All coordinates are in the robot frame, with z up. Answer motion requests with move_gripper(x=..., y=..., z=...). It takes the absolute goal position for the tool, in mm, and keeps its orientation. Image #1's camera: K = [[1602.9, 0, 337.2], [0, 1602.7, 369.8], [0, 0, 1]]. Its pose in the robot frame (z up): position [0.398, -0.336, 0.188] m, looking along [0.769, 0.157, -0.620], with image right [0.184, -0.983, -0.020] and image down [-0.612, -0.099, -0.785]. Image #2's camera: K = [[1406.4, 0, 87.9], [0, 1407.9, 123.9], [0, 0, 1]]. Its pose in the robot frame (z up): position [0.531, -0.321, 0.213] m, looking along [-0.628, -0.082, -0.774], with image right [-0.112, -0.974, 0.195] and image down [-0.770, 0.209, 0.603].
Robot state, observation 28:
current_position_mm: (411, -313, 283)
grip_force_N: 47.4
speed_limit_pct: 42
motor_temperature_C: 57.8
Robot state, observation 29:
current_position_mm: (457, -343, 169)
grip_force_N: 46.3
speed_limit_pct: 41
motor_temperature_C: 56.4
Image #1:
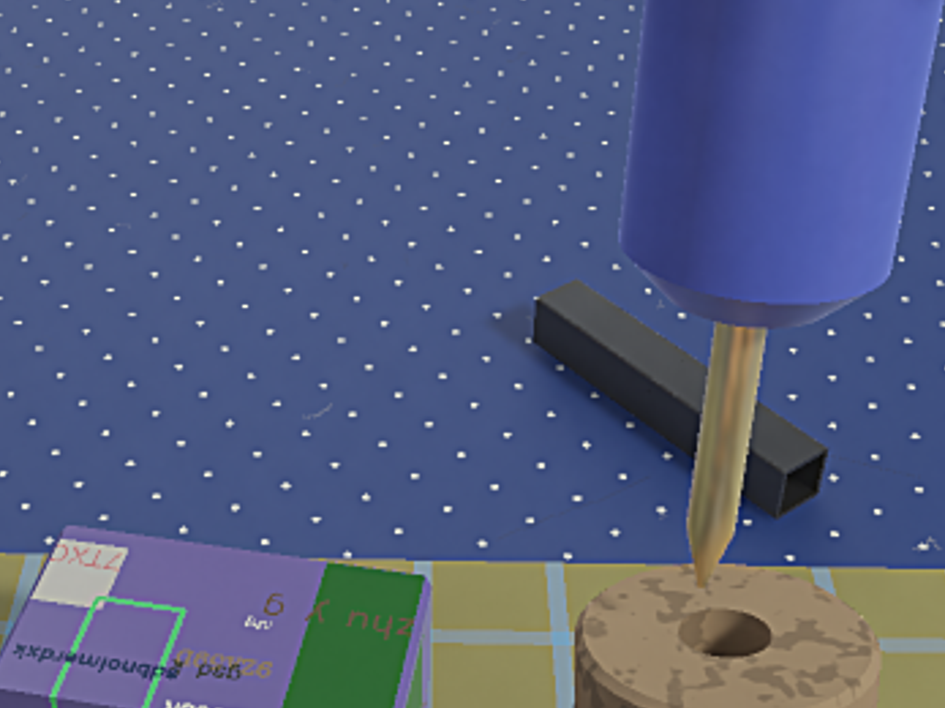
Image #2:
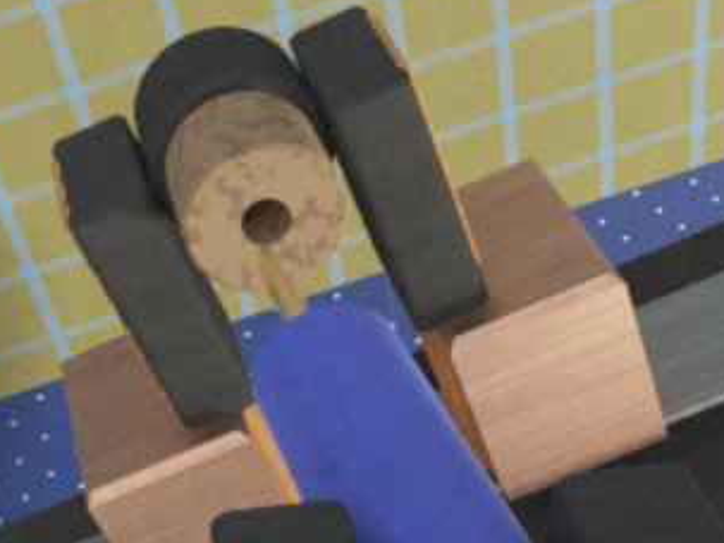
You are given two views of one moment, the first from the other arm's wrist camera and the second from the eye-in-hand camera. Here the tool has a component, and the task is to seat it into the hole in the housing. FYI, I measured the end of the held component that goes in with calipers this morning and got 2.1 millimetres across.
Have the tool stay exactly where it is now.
move_gripper(x=457, y=-343, z=169)
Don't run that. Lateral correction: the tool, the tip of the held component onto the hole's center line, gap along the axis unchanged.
move_gripper(x=458, y=-344, z=169)
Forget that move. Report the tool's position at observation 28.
(411, -313, 283)
